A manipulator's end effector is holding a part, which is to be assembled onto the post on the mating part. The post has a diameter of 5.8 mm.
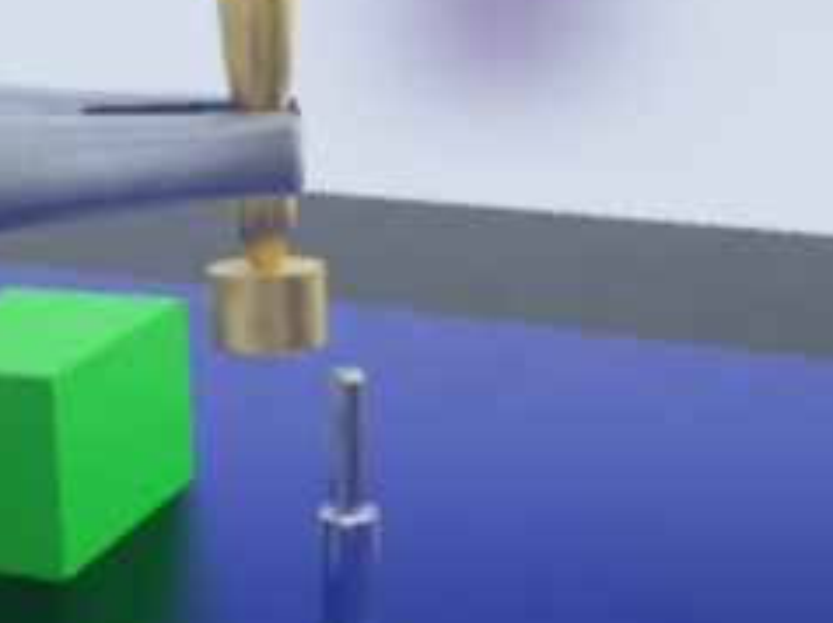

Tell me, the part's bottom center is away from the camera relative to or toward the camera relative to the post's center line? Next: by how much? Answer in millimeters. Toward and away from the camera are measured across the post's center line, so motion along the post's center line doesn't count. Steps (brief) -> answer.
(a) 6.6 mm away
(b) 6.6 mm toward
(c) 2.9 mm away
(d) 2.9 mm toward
Bottom at (268, 343), post at (346, 370)
Gap along the axis ≈ 5.1 mm
Pushed straight on, it lands at (269, 377)
Its miss has a component of 5.6 px toward the camera
Scale that way ≈ 1.92 px/mm
Offset = 5.6 / 1.92 = 2.9 mm
=> d
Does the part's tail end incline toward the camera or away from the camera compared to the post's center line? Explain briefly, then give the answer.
If it were straight, the part would be seen about 75° from end-on
It's seen about 78° from end-on
Its tail end leans 78 - 75 = 3° away from the camera, so its bottom points toward the camera
=> Away
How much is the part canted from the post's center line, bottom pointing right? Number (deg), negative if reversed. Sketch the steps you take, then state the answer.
Bottom at (268, 343)
30 mm back along its center line: (260, 129)
If it were straight, that would be at (261, 131)
The difference has a component of 1.5 px left
At about 7.27 px/mm, that's 1.5 / 7.27 = 0.2 mm
Its tail end leans asin(0.2 / 30) = 0° that way
=> 0
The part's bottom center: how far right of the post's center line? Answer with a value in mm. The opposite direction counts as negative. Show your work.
Bottom at (268, 343), post at (346, 370)
Gap along the axis ≈ 5.1 mm
Pushed straight on, it lands at (269, 377)
Its miss has a component of 77.1 px left
Scale that way ≈ 6.96 px/mm
Offset = 77.1 / 6.96 = 11.1 mm
=> -11.1
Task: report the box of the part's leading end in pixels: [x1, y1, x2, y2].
[210, 331, 325, 355]
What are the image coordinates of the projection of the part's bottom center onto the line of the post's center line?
(345, 335)
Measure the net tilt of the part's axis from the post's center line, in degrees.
3
